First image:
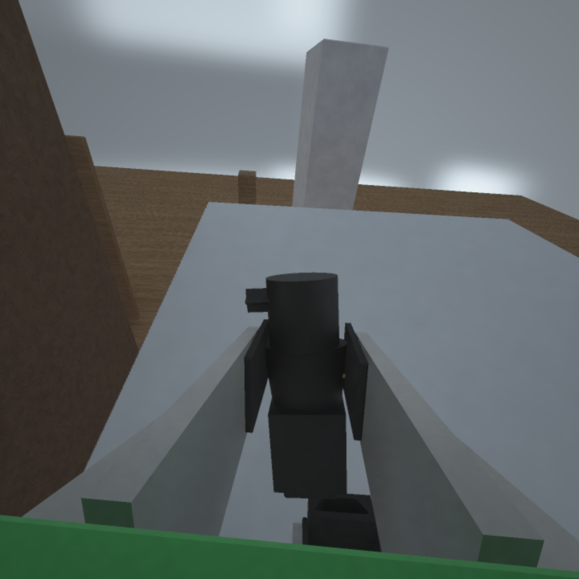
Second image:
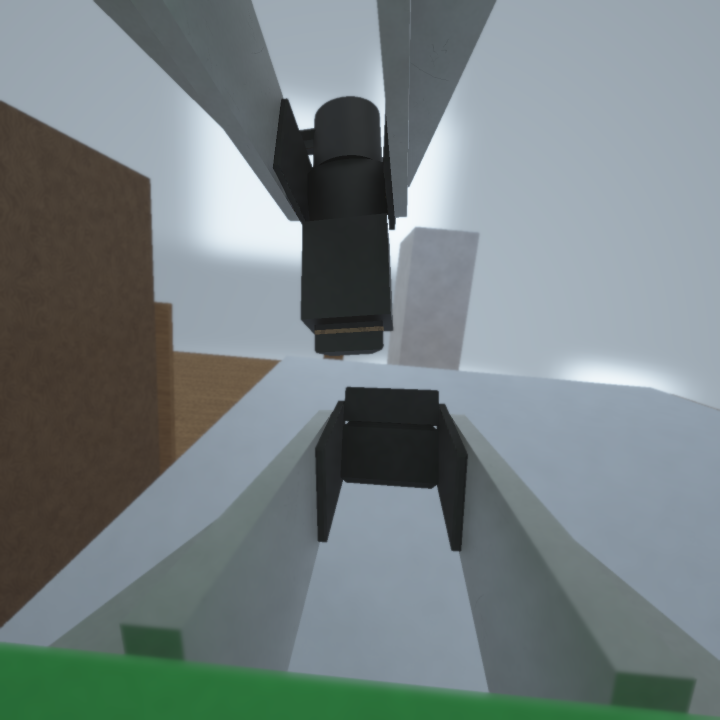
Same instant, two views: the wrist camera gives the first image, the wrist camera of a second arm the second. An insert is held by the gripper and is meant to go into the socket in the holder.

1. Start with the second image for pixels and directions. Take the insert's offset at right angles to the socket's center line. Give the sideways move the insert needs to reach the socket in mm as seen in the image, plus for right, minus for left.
+11.8 mm

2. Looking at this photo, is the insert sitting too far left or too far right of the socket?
It's sitting too far left.

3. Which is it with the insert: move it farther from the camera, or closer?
Move it farther from the camera, 2.8 mm.

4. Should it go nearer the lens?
No

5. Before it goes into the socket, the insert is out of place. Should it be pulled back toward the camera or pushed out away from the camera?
Pushed out

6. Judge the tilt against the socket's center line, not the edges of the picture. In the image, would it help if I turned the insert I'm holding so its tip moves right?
No

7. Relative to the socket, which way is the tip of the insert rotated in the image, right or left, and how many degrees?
Right, 4.2 degrees
